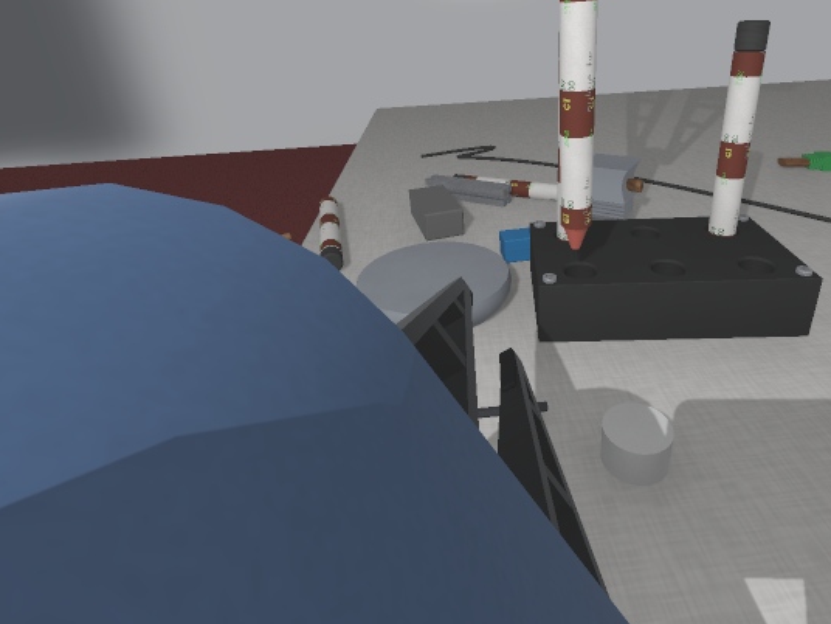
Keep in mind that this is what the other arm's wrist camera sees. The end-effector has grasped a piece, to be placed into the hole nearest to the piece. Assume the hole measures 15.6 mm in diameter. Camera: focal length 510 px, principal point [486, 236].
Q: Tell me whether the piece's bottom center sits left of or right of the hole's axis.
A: Left
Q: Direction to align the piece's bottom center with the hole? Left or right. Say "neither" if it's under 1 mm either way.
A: Right
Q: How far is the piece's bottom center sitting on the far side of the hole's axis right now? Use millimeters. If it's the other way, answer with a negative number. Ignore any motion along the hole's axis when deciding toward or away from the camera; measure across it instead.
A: -3.3
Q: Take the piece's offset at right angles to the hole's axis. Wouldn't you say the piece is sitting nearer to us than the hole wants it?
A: Yes
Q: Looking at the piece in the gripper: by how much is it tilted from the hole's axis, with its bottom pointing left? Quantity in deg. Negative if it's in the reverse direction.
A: -1
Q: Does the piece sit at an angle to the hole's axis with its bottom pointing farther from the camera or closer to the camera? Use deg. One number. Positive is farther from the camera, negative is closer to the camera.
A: 4
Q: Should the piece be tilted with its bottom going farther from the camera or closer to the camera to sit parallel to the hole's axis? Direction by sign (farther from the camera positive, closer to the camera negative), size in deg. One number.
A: -4
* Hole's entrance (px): [580, 269]
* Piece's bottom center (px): [575, 255]
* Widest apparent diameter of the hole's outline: 33 px
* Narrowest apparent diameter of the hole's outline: 15 px
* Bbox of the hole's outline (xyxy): [564, 262, 596, 277]
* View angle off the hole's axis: 62°
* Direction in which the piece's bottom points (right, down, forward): [0.07, 0.88, 0.47]
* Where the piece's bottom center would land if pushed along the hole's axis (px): [574, 272]
